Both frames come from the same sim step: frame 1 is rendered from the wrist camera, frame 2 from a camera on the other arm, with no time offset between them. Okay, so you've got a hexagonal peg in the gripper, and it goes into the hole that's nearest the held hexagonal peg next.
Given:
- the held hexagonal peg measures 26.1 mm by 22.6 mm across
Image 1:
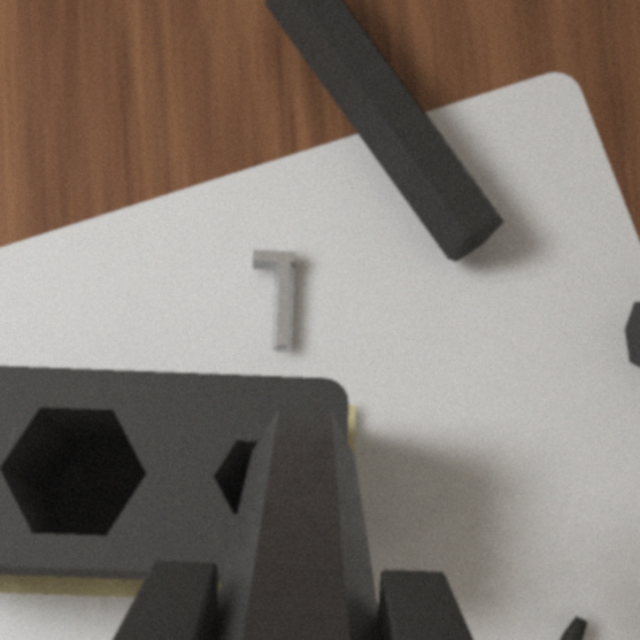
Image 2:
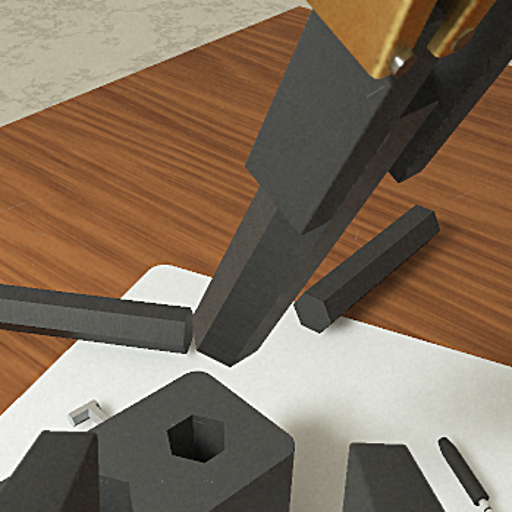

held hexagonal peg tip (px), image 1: (303, 453)
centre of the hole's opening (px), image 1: (256, 477)
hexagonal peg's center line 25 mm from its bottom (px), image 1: (302, 484)
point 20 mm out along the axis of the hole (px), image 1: (254, 466)
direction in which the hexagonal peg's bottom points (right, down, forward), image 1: [0.02, -0.38, 0.92]
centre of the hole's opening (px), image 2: (198, 438)
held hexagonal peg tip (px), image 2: (224, 334)
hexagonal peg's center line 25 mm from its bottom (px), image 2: (246, 298)
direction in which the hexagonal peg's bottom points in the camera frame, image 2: [-0.28, 0.37, 0.89]
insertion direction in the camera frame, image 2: [0.01, 0.70, 0.71]
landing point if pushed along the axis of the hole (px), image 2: (225, 422)
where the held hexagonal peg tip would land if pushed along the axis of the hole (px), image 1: (299, 482)
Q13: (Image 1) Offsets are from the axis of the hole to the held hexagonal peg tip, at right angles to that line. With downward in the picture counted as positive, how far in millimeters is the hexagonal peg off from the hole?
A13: +1.3 mm
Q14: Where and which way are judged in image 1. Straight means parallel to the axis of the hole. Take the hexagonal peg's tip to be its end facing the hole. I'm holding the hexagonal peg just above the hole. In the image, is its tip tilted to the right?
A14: Yes
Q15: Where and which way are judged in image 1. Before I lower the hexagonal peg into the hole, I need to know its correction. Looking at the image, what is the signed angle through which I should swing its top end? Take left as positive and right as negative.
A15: -2°
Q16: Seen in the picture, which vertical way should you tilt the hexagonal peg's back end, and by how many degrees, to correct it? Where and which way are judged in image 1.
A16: Up, 27°
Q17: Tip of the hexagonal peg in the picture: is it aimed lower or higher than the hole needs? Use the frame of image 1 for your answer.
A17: higher
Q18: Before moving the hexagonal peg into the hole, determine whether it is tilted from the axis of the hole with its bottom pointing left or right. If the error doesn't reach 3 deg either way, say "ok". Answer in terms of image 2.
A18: left
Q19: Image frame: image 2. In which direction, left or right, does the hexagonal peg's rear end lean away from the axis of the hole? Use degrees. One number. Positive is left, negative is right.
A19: -16
